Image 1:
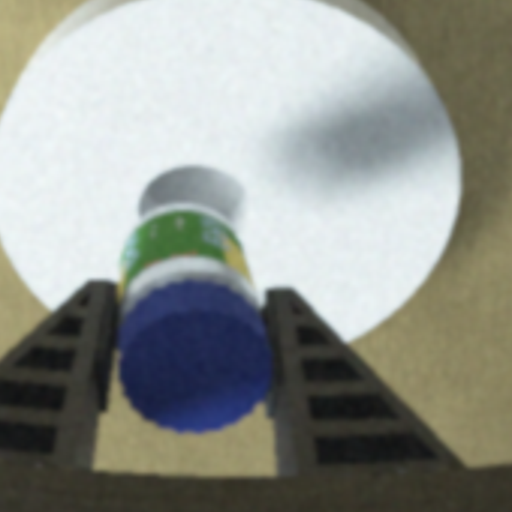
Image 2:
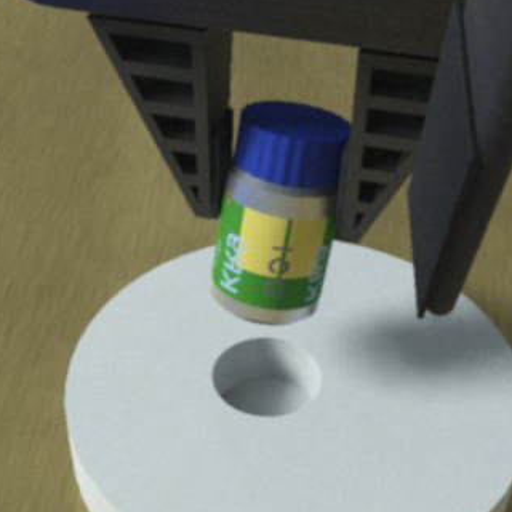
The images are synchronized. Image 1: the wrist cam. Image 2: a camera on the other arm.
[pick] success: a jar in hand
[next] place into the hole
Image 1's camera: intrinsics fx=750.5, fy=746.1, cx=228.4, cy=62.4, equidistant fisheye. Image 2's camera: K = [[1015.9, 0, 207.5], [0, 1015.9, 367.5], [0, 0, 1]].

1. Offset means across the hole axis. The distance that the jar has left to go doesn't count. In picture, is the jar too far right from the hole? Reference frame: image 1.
No

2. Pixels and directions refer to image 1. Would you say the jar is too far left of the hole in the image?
Yes

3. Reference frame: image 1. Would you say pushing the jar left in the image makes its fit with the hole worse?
Yes

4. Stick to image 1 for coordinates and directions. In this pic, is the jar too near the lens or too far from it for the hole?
Too near

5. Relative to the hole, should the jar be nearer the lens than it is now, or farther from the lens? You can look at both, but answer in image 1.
Farther

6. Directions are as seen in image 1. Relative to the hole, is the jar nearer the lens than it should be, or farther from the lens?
Nearer

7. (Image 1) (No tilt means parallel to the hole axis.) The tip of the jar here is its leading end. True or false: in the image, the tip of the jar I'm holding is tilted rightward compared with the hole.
False

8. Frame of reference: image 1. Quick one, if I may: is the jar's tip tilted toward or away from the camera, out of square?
Away

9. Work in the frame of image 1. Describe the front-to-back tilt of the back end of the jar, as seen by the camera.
Leaning toward the camera

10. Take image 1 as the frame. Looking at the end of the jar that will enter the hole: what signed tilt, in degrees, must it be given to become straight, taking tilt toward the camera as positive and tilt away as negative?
15°
